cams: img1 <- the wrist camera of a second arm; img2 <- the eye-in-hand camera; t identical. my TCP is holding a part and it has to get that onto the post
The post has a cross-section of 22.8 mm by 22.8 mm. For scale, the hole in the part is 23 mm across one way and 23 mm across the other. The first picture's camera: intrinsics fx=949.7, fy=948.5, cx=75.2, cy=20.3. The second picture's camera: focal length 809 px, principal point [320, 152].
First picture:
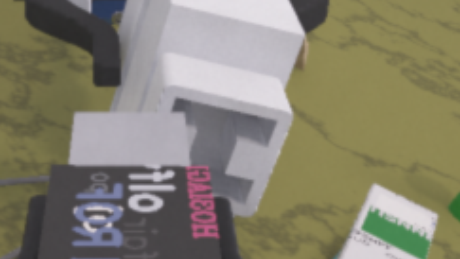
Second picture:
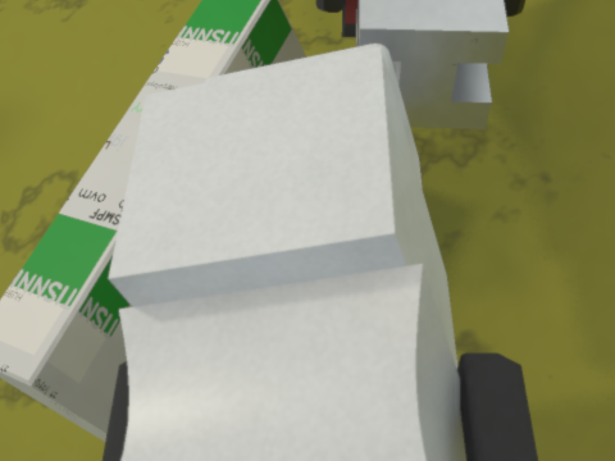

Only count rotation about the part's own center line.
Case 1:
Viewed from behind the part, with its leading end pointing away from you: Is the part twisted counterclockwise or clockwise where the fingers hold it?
Counterclockwise

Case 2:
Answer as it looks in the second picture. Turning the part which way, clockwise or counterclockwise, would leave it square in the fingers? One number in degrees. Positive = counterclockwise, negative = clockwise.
-15.4

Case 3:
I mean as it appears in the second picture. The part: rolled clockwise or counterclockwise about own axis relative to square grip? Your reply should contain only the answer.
Counterclockwise
